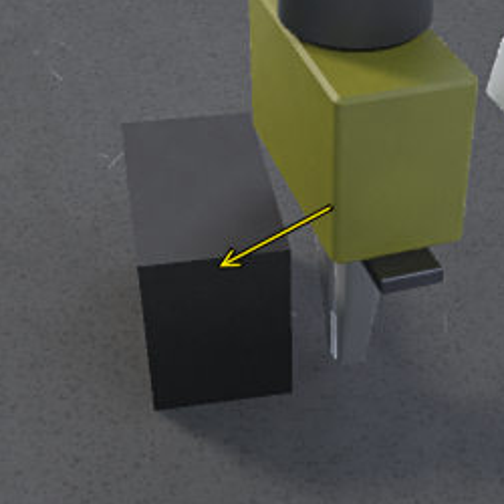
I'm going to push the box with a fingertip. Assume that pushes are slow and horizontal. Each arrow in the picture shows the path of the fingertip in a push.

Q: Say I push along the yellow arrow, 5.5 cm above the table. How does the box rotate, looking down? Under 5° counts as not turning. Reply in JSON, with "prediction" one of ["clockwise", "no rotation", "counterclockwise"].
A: {"prediction": "clockwise"}
